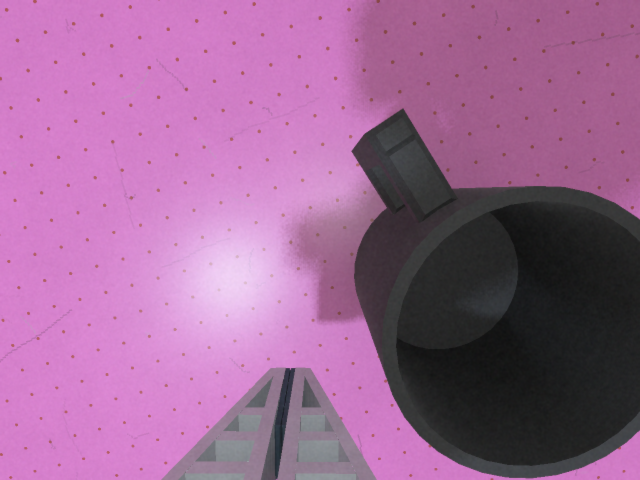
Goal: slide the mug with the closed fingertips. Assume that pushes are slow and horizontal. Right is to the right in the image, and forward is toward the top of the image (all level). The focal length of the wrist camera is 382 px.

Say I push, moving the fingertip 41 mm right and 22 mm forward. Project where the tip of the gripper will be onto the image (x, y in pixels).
[424, 320]

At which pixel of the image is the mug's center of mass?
[456, 278]

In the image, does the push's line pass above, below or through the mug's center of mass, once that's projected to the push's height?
Through it

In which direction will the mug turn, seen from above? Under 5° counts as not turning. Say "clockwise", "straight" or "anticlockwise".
straight

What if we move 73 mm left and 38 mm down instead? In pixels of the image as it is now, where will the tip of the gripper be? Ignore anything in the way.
[122, 341]

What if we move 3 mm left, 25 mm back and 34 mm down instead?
[291, 403]
